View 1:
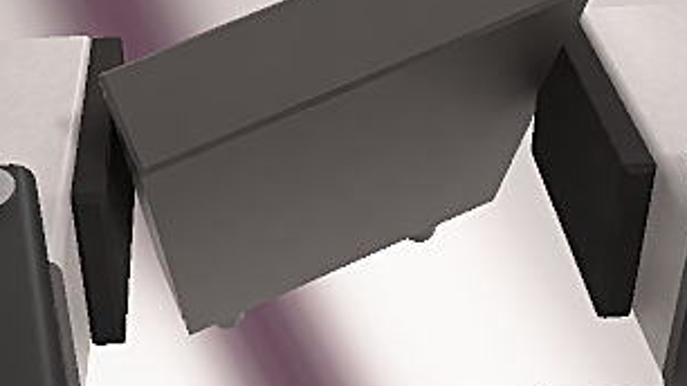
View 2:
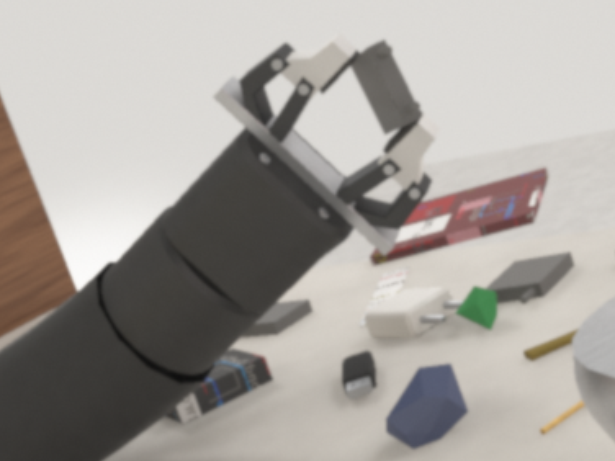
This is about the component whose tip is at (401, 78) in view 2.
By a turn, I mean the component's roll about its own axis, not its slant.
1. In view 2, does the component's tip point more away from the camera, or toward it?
toward
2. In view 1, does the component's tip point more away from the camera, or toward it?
away
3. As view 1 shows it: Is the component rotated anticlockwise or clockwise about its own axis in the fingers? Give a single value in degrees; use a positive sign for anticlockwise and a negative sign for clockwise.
20.7
